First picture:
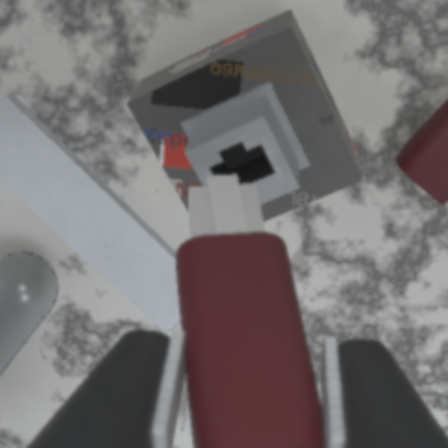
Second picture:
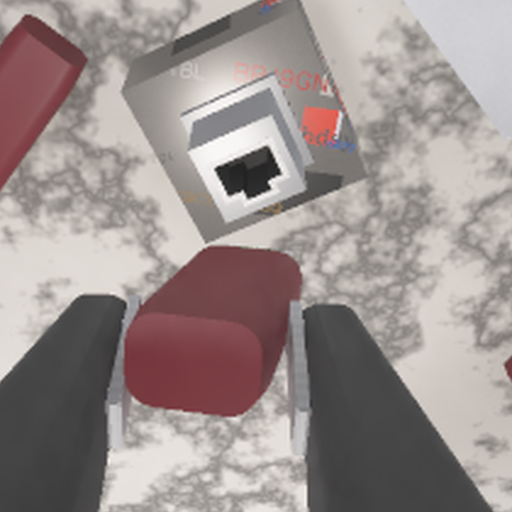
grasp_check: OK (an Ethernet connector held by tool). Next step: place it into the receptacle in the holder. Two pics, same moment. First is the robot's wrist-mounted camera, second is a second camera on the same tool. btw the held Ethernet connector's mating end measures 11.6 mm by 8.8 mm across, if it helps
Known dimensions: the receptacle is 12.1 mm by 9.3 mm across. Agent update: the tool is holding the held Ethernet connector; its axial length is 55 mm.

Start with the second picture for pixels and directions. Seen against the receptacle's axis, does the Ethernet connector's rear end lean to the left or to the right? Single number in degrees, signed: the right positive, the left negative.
-9
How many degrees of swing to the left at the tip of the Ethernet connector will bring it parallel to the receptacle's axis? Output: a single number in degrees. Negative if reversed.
9
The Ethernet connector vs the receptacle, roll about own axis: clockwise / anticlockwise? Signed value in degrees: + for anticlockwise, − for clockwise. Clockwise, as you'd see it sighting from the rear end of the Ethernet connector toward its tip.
-28
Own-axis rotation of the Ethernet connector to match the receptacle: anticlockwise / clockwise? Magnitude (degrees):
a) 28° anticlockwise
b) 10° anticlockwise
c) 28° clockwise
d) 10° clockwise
a
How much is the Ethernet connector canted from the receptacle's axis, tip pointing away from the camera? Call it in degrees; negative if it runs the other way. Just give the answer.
18
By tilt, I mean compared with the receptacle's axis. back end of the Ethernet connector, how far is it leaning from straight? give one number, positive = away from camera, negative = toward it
-18°
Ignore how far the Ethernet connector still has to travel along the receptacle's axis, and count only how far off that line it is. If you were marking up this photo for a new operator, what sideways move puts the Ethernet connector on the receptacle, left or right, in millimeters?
Left, 2.1 mm
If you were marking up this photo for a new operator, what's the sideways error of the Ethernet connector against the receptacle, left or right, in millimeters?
Right, 2.1 mm
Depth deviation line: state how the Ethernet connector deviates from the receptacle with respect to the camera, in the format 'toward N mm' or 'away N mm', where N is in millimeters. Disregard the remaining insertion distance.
away 5.5 mm
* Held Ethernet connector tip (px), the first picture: [221, 198]
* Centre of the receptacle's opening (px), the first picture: [242, 170]
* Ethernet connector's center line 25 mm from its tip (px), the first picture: [237, 306]
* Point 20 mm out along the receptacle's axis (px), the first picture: [237, 208]
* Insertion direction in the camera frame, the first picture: [-0.01, -0.56, 0.83]
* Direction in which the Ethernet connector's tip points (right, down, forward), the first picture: [-0.16, -0.78, 0.60]
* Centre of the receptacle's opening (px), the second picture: [248, 171]
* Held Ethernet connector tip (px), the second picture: [259, 266]
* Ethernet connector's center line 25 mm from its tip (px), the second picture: [235, 301]
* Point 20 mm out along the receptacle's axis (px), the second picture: [247, 217]
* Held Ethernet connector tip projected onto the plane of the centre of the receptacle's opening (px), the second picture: [258, 196]
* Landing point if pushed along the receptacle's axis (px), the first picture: [231, 145]
